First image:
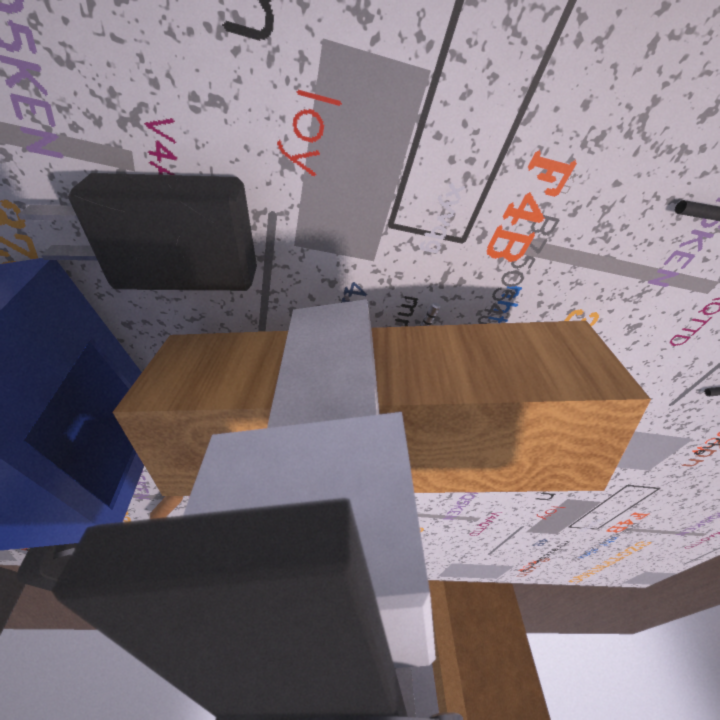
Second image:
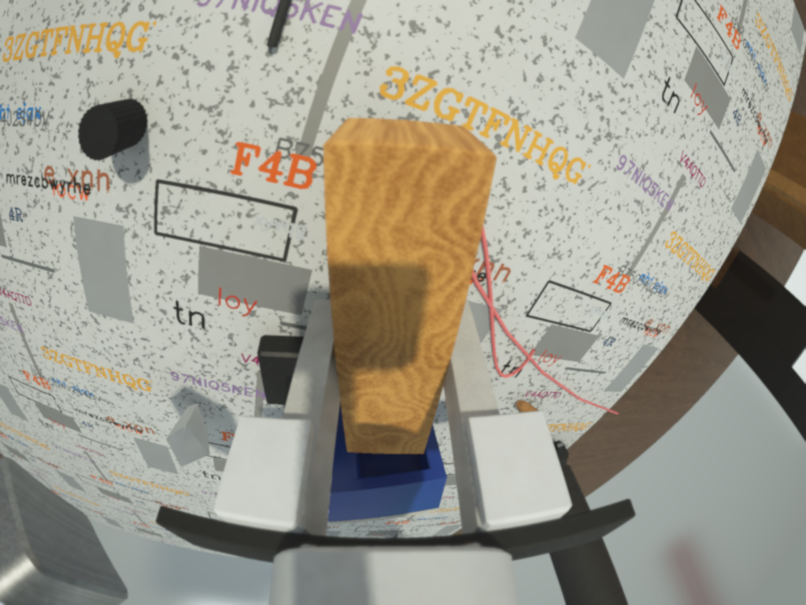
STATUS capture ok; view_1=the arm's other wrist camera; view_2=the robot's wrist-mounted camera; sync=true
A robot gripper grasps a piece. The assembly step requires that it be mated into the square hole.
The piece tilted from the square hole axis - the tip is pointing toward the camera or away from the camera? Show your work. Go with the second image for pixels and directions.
Tip at [385, 422]
50 mm back along its center line: [389, 364]
If it were straight, that would be at [380, 359]
The difference has a component of 4.5 px toward the camera
At about 1.68 px/mm, that's 4.5 / 1.68 = 2.7 mm
Its tail end leans asin(2.7 / 50) = 3° that way, so its tip points away from the camera
Answer: Away

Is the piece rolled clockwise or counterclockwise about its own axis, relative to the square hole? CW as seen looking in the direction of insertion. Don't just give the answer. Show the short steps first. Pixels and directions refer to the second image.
Across its tip, its midline runs from [351, 420] to [419, 422]
Matched to the square hole, that would run from [351, 424] to [419, 418]
So it's rolled about 8° clockwise
Answer: Clockwise

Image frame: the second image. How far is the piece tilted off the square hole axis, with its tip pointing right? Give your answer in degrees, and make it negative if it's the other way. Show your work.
Tip at [385, 422]
50 mm back along its center line: [389, 364]
If it were straight, that would be at [380, 359]
The difference has a component of 9.1 px right
At about 2.31 px/mm, that's 9.1 / 2.31 = 3.9 mm
Its tail end leans asin(3.9 / 50) = 4° that way, so its tip points left
Answer: -4
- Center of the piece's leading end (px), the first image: [164, 413]
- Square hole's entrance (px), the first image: [102, 423]
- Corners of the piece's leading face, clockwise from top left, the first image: [167, 337], [199, 413], [160, 493], [112, 412]
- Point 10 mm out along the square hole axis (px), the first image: [129, 420]
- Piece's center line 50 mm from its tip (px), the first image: [307, 409]
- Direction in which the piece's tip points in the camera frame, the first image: [-1.00, 0.03, 0.05]
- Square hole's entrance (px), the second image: [388, 443]
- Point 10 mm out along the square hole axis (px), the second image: [388, 434]
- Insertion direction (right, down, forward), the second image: [0.01, 0.80, 0.60]
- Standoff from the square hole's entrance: 22.8 mm
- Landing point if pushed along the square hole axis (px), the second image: [387, 442]
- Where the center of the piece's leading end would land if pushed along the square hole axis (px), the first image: [101, 420]

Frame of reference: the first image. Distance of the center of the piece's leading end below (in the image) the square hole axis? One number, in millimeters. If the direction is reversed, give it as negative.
-0.9

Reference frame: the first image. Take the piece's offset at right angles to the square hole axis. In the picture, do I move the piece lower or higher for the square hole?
Move it lower in the picture.
